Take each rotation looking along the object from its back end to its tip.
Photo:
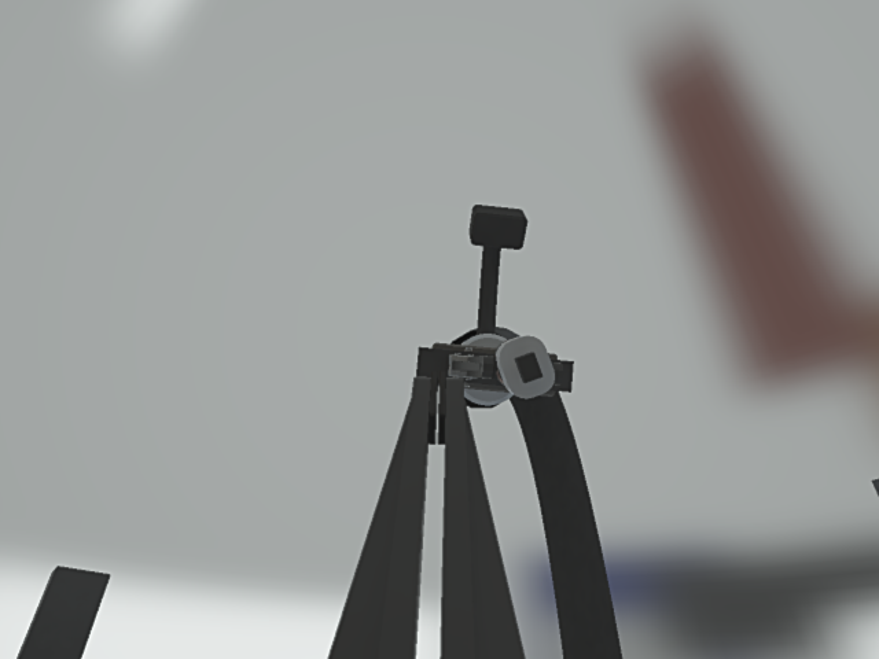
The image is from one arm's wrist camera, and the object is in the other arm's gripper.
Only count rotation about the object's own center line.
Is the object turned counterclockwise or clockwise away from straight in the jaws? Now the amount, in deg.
clockwise, 25 deg

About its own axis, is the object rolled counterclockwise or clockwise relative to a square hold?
clockwise
